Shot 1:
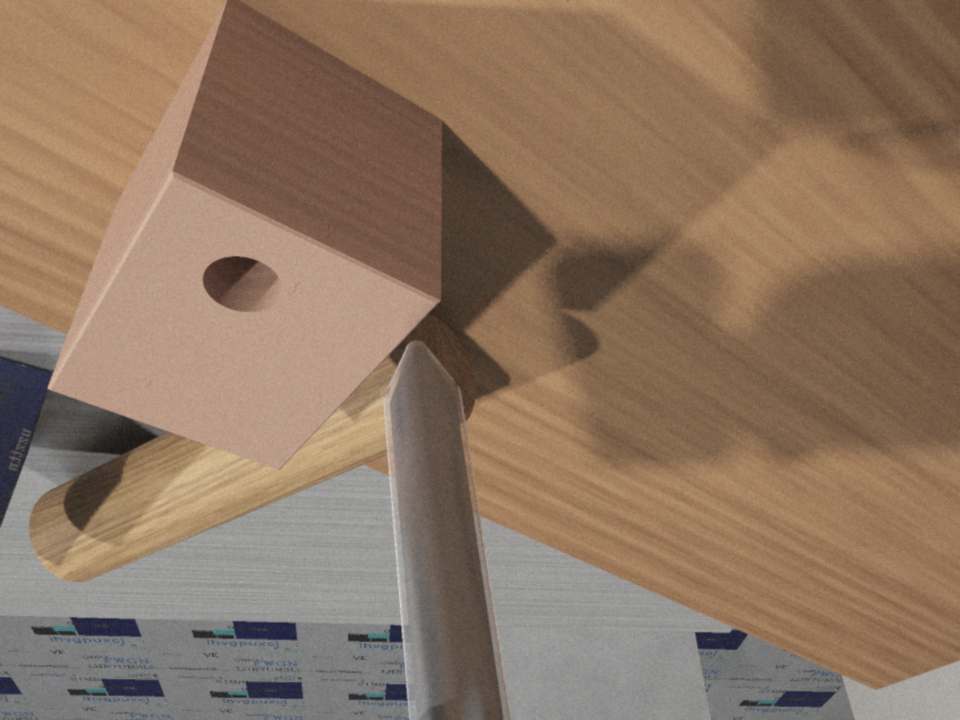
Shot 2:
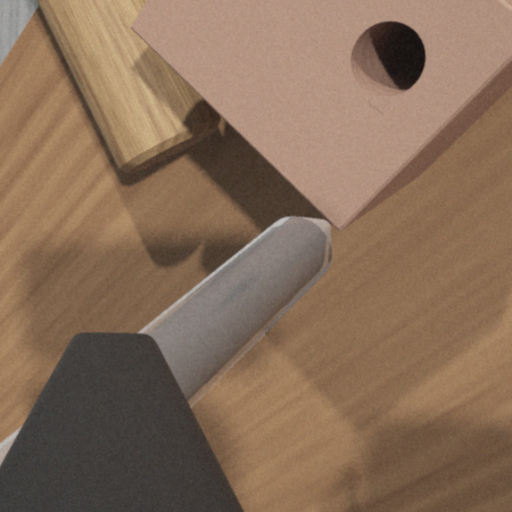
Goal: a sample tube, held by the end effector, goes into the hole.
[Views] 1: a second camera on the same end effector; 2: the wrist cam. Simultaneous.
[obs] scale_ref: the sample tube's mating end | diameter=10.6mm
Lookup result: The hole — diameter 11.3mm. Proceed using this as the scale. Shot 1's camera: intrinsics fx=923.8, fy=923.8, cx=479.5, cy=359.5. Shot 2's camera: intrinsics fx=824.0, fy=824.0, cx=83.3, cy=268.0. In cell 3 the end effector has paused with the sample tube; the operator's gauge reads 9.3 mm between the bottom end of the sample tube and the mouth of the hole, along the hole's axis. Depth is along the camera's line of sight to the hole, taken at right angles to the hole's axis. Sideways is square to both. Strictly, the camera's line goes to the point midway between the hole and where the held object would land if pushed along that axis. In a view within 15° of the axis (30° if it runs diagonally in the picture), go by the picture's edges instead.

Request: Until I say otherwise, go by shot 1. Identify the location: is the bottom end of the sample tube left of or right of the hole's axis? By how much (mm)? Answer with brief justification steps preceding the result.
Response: Tip at (416, 346), hole at (242, 285)
Gap along the axis ≈ 9.3 mm
Pushed straight in, it lands at (417, 301)
Its miss has a component of 175.9 px right
Scale that way ≈ 6.89 px/mm
Offset = 175.9 / 6.89 = 25.5 mm
So: 25.5 mm right

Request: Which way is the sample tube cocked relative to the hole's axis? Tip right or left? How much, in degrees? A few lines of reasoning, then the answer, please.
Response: Tip at (416, 346)
50 mm back along its center line: (456, 690)
If it were straight, that would be at (406, 693)
The difference has a component of 49.3 px right
At about 9.27 px/mm, that's 49.3 / 9.27 = 5.3 mm
Its rear end leans asin(5.3 / 50) = 6° that way, so its tip points left
So: 6° left

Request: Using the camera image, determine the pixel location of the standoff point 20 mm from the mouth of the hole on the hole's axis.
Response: (220, 391)

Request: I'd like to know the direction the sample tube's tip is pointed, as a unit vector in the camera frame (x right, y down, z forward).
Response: [-0.13, -0.74, 0.65]

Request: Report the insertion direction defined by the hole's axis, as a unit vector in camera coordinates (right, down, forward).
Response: [-0.02, -0.75, 0.66]

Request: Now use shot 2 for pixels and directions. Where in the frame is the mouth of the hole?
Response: (387, 59)

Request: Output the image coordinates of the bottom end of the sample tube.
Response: (322, 227)

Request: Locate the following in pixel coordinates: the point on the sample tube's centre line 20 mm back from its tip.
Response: (267, 277)

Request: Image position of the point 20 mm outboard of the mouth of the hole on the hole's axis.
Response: (339, 73)

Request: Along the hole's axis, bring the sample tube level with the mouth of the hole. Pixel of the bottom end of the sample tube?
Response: (343, 213)

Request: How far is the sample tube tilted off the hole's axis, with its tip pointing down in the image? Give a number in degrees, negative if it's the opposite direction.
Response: -5

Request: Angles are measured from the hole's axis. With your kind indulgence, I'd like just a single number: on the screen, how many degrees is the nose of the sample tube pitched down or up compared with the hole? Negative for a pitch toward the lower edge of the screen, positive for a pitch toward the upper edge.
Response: +5°
